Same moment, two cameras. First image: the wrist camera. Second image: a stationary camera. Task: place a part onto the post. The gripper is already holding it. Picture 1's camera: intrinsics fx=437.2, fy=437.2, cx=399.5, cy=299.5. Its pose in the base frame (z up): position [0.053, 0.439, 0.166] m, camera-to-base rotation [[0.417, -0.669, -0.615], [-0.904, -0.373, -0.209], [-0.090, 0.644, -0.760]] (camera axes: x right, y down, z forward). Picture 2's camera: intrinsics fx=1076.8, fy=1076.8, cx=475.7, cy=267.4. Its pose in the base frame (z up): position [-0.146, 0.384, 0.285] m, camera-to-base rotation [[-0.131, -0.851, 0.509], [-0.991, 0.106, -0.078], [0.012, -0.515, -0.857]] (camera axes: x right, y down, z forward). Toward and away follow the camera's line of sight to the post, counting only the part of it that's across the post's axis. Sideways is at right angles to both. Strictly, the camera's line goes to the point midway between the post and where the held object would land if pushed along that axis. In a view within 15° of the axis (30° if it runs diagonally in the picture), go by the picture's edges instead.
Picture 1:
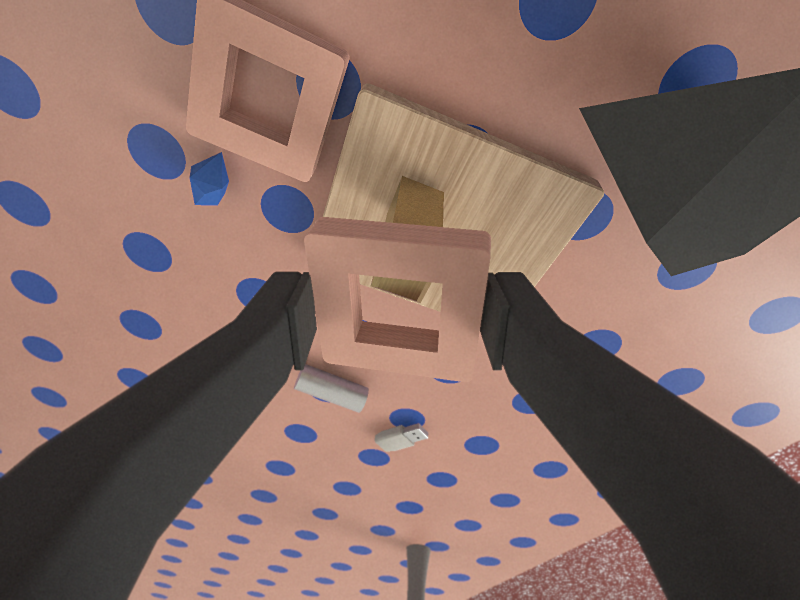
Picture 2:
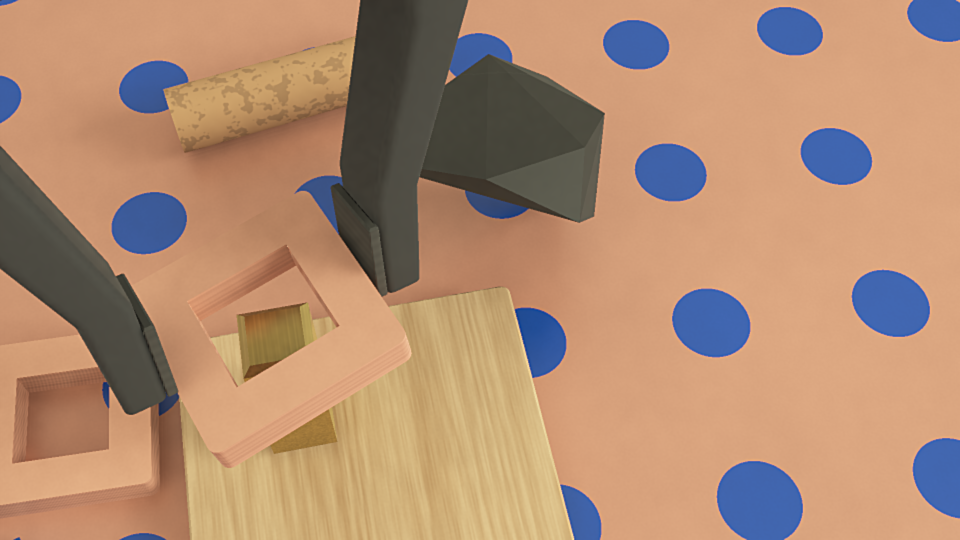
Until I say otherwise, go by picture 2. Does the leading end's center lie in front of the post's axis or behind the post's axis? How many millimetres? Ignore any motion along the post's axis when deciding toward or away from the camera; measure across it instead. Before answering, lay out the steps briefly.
Picture 2: leading end at (273, 333), post at (275, 335)
Picture 1: leading end at (401, 294), post at (404, 279)
Let g be the gap along the axis, d the offset away from picture 2's camera, and s the offset to the right in picture 2
s ≈ -0.2 mm
In picture 2 it looks 0.7 mm out along the axis: 0.48 g + 0.88 d = 0.7
In picture 1 it looks 4.5 mm out along the axis: 0.61 g - 0.79 d + 0.08 s = 4.5
Solving: g = 4.9 mm, d = -1.9 mm
Answer: in front, 1.9 mm
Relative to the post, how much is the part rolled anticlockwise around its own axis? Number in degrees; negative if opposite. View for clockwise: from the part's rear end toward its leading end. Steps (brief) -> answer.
Across its leading end, its midline runs from (180, 388) to (363, 280)
Matched to the post, that would run from (170, 356) to (375, 309)
So it's rolled about 21° anticlockwise
Answer: 21
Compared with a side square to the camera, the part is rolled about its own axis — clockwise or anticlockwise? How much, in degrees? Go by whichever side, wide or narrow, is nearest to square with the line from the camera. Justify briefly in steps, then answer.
Across its leading end, its midline runs from (180, 388) to (363, 280)
Square to the camera, that would run from (178, 385) to (364, 282)
So it's rolled about 2° anticlockwise
Answer: anticlockwise, 2°
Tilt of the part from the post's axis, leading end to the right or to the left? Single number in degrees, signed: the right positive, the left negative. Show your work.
Leading end at (273, 333)
10 mm back along its center line: (262, 313)
If it were straight, that would be at (266, 312)
The difference has a component of 4.5 px to the left
At about 4.61 px/mm, that's 4.5 / 4.61 = 1.0 mm
Its rear end leans asin(1.0 / 10) = 6° that way, so its leading end points to the right
Answer: 6
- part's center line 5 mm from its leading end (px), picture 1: (398, 304)
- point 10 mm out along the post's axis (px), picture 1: (401, 300)
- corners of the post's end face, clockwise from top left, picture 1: (391, 255), (432, 270), (416, 301), (377, 287)
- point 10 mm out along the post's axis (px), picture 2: (268, 315)
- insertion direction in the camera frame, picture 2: [-0.01, 0.51, 0.86]
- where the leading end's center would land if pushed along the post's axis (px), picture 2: (276, 342)
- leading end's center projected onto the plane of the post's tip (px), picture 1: (402, 283)
